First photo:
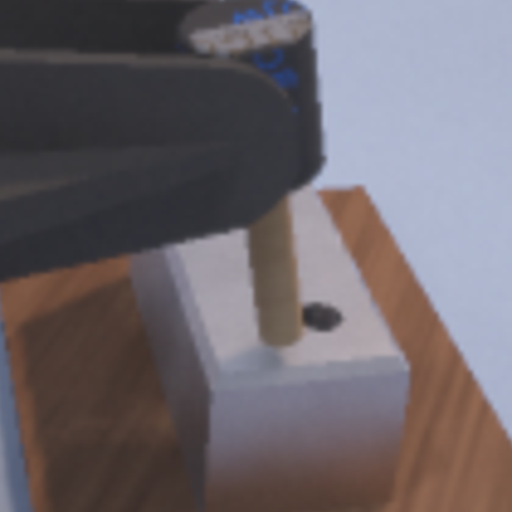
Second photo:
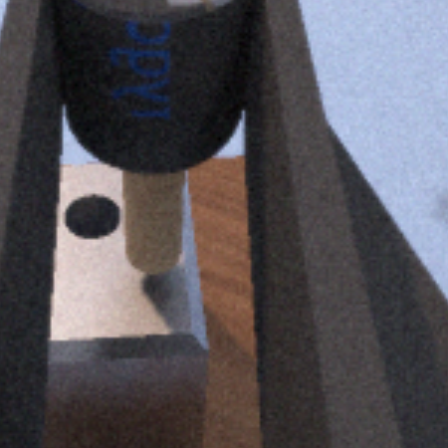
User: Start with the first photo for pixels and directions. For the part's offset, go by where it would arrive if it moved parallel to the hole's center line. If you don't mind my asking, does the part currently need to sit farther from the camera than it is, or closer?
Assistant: farther

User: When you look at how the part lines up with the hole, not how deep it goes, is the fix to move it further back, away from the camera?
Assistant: Yes

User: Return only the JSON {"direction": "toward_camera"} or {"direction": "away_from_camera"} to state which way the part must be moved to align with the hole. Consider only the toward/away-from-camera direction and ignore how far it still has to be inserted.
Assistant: {"direction": "away_from_camera"}

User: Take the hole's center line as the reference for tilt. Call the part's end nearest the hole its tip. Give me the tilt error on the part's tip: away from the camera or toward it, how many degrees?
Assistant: Away from the camera, 2°

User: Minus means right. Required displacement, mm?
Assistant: -5.1 mm

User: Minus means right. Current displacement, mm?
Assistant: 5.1 mm

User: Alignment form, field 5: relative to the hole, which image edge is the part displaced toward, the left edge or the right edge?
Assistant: Left edge

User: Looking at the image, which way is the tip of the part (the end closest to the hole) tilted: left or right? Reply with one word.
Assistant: right
